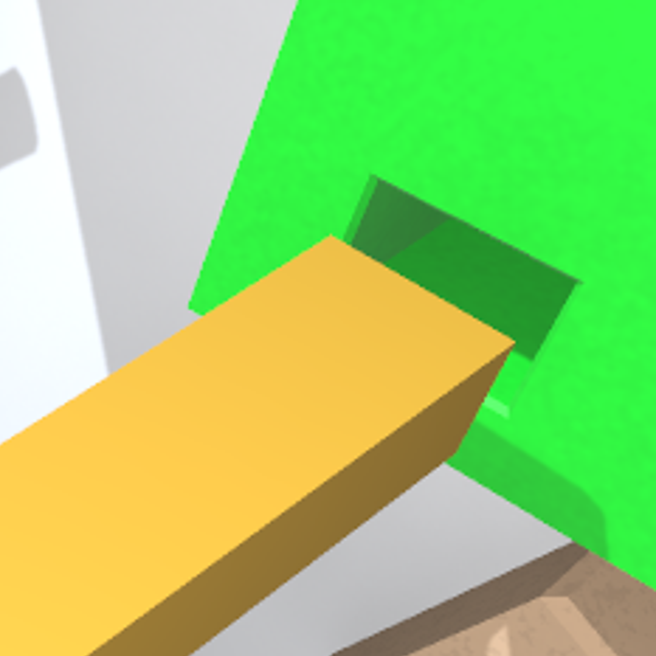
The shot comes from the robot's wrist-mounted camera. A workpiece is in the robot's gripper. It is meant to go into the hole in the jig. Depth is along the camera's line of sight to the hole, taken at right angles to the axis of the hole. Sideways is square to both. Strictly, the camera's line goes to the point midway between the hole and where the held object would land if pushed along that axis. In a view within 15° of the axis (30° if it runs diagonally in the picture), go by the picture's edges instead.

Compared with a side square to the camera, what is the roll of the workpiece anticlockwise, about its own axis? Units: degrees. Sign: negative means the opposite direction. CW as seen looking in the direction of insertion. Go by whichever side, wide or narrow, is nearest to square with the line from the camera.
+24
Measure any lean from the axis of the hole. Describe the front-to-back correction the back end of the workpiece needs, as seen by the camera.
Leaning toward the camera
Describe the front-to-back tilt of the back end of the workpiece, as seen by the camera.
Leaning away from the camera
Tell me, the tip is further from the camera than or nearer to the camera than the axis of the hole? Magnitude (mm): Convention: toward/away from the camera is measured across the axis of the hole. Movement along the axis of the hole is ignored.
Nearer, 0.3 mm
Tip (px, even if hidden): (400, 339)
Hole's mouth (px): (439, 295)
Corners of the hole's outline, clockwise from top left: (374, 182), (573, 284), (503, 409), (321, 305)
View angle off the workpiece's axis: 41 degrees
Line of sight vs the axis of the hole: 37 degrees
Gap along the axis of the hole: 5.5 mm
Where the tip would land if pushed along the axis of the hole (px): (451, 302)
